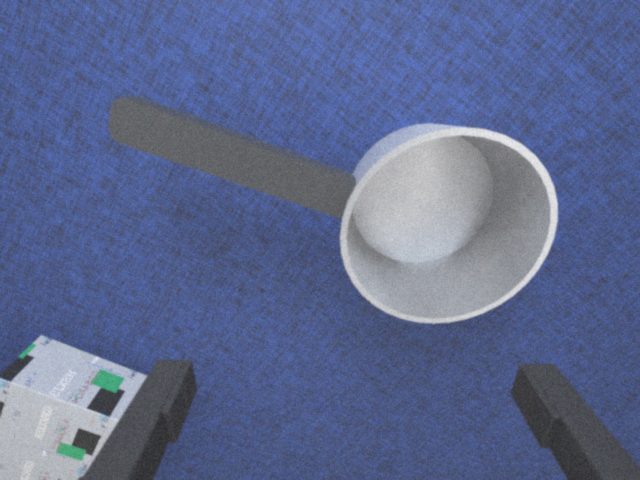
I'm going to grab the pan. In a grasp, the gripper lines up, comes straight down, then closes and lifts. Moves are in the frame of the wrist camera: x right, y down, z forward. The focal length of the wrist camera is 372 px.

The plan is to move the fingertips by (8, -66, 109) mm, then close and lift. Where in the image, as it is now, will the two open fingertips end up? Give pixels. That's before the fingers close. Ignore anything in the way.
(267, 206) and (436, 207)

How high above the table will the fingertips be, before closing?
22 mm

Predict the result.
It's held firmly, and lifts cleanly.

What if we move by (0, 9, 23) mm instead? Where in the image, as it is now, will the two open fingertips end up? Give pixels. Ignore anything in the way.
(215, 377) and (482, 380)

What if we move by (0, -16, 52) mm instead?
(232, 301) and (455, 303)

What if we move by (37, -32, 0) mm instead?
(306, 277) and (626, 279)

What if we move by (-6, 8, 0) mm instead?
(177, 399) and (496, 403)
